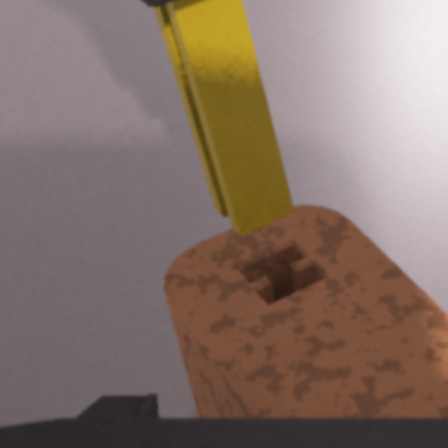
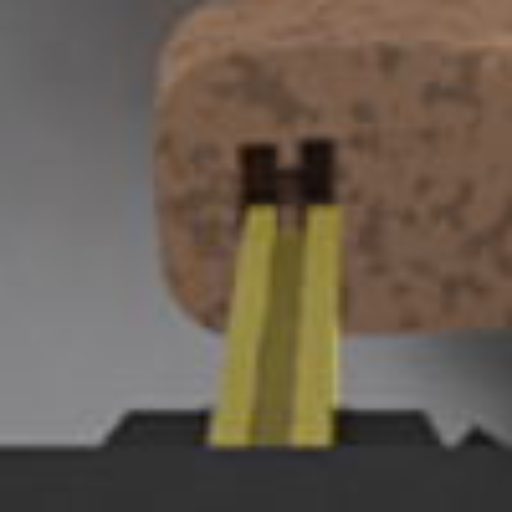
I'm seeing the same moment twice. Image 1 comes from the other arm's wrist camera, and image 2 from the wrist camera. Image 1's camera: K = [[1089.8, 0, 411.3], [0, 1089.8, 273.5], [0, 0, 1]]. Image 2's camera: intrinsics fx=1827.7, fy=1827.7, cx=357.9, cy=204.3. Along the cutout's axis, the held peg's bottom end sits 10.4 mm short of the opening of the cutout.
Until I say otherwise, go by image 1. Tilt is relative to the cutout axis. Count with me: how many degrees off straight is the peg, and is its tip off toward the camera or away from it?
4 degrees, toward the camera.
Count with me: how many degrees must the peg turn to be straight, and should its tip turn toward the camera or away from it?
4 degrees, away from the camera.
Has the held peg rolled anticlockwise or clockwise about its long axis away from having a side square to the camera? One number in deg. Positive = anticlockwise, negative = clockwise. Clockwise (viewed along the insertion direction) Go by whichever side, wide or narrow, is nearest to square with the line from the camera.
18
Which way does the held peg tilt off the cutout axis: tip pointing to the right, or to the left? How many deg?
Right, 4 degrees
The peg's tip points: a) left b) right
b
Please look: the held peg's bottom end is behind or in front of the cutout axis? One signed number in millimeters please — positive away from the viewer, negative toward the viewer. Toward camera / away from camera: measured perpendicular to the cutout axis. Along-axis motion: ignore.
0
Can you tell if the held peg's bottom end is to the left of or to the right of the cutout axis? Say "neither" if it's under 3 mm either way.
neither
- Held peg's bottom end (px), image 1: (255, 213)
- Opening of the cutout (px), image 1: (280, 271)
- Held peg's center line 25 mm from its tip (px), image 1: (203, 24)
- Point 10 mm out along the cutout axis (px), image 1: (269, 210)
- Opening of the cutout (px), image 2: (289, 189)
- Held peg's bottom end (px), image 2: (293, 247)
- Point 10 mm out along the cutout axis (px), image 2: (295, 224)
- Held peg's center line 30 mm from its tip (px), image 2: (278, 410)
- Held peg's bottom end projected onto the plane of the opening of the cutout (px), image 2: (287, 209)
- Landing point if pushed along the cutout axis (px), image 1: (267, 276)
